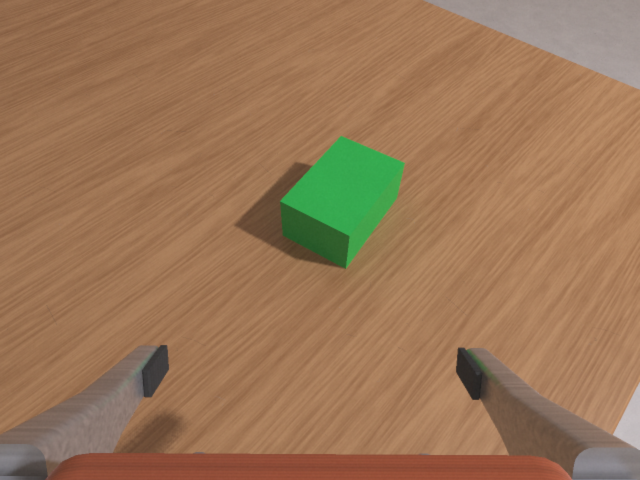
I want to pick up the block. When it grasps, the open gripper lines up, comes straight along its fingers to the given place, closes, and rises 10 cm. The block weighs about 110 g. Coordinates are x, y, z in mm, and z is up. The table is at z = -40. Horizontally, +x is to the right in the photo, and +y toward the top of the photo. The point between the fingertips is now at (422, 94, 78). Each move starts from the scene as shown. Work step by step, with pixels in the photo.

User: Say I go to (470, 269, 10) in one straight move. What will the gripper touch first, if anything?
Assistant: Path of the gripper's tip: (313, 358) to (388, 140)
Height above the table: 118 mm to 50 mm
Nothing is in the way.
Answer: Nothing

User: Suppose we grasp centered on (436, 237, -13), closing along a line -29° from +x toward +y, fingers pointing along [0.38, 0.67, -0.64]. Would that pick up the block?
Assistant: Open fingertips: (280, 177) and (395, 226)
Their height above the table: 27 mm
Way in: clear.
The fingers overlap it by 17 mm from their tips.
Width at the pads: 49 mm
Once gripped, the pads press on it head-on.
Weight: about 110 g
Center of mass: (343, 199)
The pads can hold that.
Answer: Yes

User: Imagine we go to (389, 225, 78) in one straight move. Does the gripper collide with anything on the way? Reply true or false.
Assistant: Path of the gripper's tip: (313, 358) to (243, 86)
Height above the table: 118 mm to 118 mm
Nothing is in the way.
Answer: false

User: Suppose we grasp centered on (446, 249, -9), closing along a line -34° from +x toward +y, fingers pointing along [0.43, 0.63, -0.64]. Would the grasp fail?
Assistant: Open fingertips: (298, 157) and (407, 211)
Their height above the table: 31 mm
Way in: clear.
The fingers overlap it by 11 mm from their tips.
Width at the pads: 49 mm
Once gripped, the pads press on it head-on.
Weight: about 110 g
Center of mass: (343, 199)
The pads can hold that.
Answer: No.

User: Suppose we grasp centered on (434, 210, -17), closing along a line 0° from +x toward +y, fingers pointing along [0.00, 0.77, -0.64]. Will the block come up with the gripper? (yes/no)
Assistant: Open fingertips: (265, 236) and (400, 237)
Their height above the table: 23 mm
Way in: clear.
The fingers overlap it by 13 mm from their tips.
They meet a corner or a slope.
That's too steep for friction to hold.
Answer: no
